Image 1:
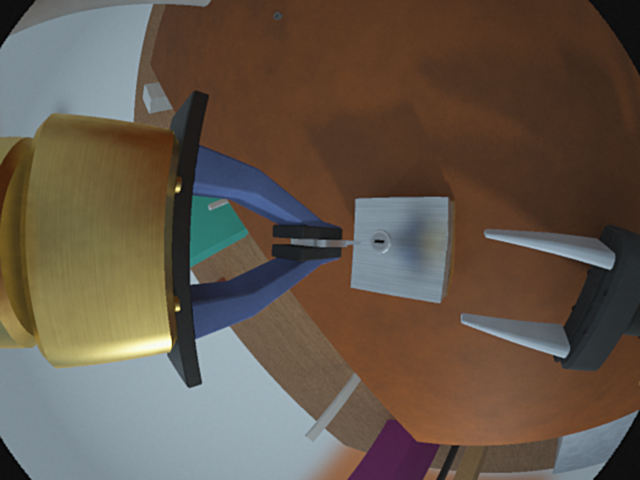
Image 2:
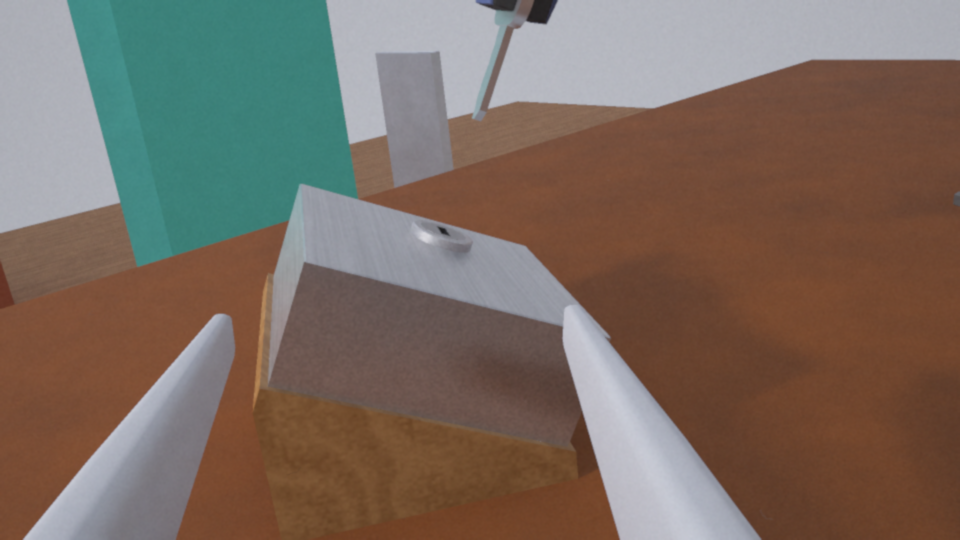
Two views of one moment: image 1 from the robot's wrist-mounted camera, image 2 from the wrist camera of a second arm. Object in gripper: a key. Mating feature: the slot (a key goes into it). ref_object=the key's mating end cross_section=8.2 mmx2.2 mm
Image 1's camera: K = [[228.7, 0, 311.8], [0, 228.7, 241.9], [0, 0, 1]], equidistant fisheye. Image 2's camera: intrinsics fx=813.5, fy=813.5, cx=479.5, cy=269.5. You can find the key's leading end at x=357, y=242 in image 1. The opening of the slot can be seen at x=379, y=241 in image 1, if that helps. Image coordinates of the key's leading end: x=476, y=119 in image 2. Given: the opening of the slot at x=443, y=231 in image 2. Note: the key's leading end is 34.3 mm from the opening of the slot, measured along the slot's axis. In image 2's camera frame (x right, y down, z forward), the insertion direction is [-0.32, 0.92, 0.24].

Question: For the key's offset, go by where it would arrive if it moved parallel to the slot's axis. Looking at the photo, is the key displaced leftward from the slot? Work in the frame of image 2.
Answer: Yes

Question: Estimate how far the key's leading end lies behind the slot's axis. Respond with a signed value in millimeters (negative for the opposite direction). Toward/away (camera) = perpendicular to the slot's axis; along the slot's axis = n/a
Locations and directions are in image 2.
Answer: 0.8

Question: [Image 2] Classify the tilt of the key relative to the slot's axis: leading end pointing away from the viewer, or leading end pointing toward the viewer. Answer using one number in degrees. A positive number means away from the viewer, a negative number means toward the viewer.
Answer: -2

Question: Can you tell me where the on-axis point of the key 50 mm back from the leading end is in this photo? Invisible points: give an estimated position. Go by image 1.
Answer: x=306, y=241

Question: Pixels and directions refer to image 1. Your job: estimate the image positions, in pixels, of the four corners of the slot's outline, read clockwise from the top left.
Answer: x=374, y=239, x=384, y=240, x=384, y=243, x=374, y=242

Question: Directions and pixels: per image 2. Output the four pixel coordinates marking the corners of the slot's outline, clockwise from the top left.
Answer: x=436, y=226, x=445, y=228, x=450, y=236, x=441, y=234

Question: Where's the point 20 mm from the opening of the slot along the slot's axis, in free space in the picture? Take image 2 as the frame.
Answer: x=464, y=168

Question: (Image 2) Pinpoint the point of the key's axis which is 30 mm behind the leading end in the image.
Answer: x=509, y=17

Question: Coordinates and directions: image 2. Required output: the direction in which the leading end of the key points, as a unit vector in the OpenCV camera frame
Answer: [-0.32, 0.93, 0.20]

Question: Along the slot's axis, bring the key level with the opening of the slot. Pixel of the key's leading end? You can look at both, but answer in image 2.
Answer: x=440, y=229

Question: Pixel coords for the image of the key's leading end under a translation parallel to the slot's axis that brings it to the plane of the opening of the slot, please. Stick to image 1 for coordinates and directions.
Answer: x=377, y=242
